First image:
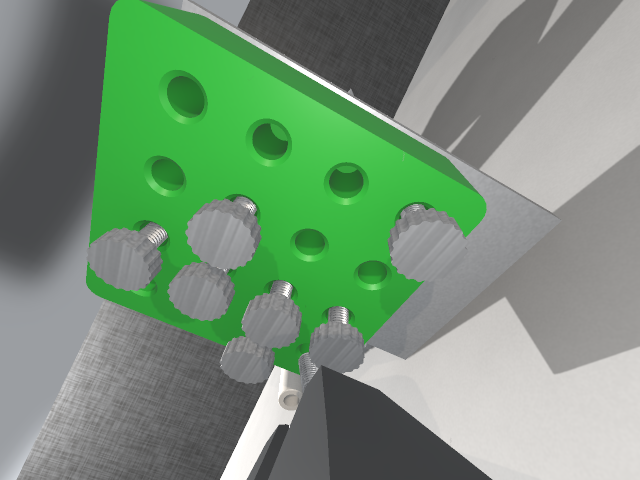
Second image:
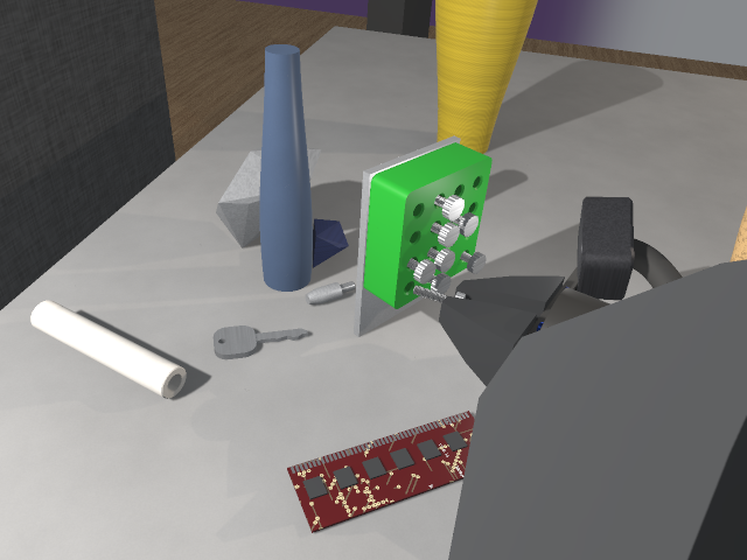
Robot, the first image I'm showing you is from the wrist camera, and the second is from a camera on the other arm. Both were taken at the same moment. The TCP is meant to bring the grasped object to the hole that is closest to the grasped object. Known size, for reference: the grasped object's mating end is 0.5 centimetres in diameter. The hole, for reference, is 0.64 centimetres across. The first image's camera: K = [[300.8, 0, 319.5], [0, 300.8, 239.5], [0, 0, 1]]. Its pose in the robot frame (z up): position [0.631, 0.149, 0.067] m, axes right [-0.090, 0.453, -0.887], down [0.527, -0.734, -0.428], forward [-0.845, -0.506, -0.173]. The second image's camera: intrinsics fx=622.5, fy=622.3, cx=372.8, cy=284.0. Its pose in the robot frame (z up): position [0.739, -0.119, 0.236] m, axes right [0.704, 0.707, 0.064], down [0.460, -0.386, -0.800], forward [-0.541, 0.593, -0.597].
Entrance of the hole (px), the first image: x=310, y=353
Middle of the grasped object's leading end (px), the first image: x=307, y=360
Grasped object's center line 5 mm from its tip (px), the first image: x=310, y=372
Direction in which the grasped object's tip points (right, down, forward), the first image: [-0.15, -0.22, 0.96]
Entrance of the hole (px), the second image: x=409, y=288
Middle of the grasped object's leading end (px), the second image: x=414, y=289
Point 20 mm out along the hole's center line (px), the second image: x=438, y=306
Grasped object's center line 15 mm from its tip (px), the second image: x=442, y=298
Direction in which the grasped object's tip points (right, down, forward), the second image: [-0.92, -0.32, 0.23]
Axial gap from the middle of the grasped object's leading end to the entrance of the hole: 3.0 mm
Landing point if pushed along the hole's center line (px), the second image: x=410, y=286
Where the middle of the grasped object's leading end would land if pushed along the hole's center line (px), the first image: x=309, y=350
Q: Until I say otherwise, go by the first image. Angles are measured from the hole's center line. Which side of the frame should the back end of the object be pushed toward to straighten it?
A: Left
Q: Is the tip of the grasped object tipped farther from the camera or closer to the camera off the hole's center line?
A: Farther
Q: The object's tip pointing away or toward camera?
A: away
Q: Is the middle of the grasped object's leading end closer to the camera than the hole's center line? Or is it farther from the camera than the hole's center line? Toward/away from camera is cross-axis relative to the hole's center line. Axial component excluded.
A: Closer
